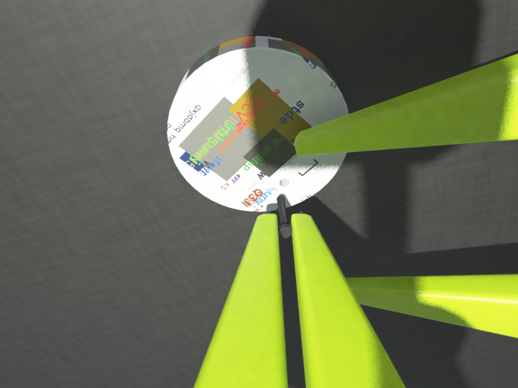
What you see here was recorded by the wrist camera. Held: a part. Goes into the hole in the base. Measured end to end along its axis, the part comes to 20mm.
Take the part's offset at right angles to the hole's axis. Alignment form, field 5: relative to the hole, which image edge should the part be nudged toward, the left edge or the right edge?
Right edge
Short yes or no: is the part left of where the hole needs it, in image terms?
Yes
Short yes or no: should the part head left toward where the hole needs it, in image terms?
No
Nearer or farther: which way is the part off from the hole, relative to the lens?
Farther
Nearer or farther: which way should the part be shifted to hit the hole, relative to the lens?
Nearer
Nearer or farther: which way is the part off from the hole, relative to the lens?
Farther
